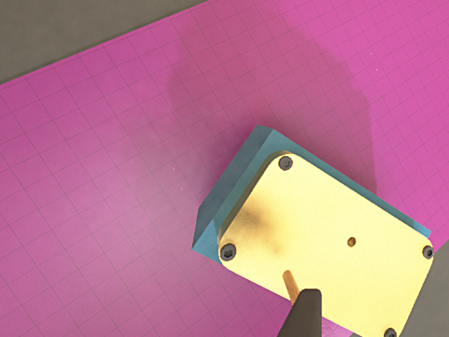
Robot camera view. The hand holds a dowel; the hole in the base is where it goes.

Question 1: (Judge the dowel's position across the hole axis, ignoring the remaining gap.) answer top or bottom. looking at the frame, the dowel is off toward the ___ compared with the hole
bottom
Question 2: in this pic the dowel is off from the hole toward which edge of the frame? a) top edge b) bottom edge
b
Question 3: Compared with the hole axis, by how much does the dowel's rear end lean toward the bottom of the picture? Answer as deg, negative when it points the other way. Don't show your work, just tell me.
-2
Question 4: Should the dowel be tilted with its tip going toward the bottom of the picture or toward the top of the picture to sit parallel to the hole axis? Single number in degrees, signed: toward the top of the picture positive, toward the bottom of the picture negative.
2
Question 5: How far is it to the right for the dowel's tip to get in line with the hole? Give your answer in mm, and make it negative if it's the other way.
32.9
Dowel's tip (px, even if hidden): (286, 274)
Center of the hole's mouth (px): (351, 241)
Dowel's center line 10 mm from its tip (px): (291, 285)
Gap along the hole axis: 11.7 mm
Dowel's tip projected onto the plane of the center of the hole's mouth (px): (281, 263)
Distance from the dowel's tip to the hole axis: 33.1 mm
